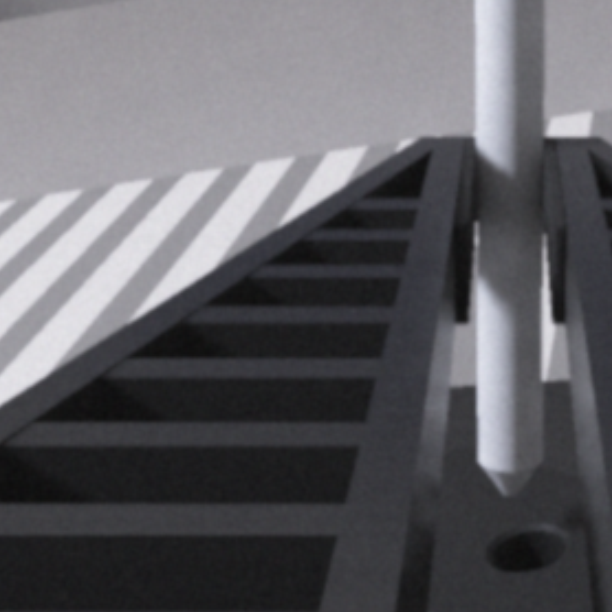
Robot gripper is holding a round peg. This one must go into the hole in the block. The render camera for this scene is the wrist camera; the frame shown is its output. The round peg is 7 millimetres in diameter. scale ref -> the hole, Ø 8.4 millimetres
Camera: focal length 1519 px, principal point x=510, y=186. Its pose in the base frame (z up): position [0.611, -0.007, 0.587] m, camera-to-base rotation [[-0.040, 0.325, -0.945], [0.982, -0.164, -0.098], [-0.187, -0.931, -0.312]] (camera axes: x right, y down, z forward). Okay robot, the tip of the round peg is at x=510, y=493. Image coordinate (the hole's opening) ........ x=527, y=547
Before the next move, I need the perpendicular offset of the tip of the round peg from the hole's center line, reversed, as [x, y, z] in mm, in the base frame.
[2.3, 1.0, 0.0]

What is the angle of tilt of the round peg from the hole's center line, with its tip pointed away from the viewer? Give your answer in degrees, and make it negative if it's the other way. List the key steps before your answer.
If it were straight, the round peg would be seen about 61° from end-on
It's seen about 64° from end-on
Its back end leans 64 - 61 = 3° away from the viewer, so its tip points toward the viewer
Answer: -3

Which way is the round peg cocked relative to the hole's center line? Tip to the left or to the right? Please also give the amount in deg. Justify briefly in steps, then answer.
Tip at x=510, y=493
50 mm back along its center line: x=510, y=40
If it were straight, that would be at x=416, y=56
The difference has a component of 96.1 px to the right
At about 9.96 px/mm, that's 96.1 / 9.96 = 9.6 mm
Its back end leans asin(9.6 / 50) = 11° that way, so its tip points to the left
Answer: left, 11°

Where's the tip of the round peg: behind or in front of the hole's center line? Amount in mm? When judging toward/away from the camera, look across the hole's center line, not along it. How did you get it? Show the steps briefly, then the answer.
Tip at x=510, y=493, hole at x=527, y=547
Gap along the axis ≈ 5.6 mm
Pushed straight in, it lands at x=519, y=537
Its miss has a component of 11.4 px away from the viewer
Scale that way ≈ 4.84 px/mm
Offset = 11.4 / 4.84 = 2.4 mm
Answer: behind, 2.4 mm

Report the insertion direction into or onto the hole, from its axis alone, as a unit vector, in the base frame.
[0.00, 0.00, -1.00]

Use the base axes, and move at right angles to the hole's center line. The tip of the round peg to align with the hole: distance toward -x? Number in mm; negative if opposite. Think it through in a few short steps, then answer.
Move to the right ≈ 0.6 mm, along [-0.15, 0.99, 0.00]
Move away from the viewer ≈ -2.4 mm, along [-0.99, -0.15, 0.00]
x: 0.6 × -0.15 + -2.4 × -0.99 = 2.3 mm
Answer: -2.3

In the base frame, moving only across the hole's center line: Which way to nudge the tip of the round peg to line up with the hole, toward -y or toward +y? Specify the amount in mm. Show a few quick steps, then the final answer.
Move to the right ≈ 0.6 mm, along [-0.15, 0.99, 0.00]
Move away from the viewer ≈ -2.4 mm, along [-0.99, -0.15, 0.00]
y: 0.6 × 0.99 + -2.4 × -0.15 = 1.0 mm
Answer: +y, 1.0 mm
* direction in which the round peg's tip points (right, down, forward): [0.00, 0.97, 0.25]
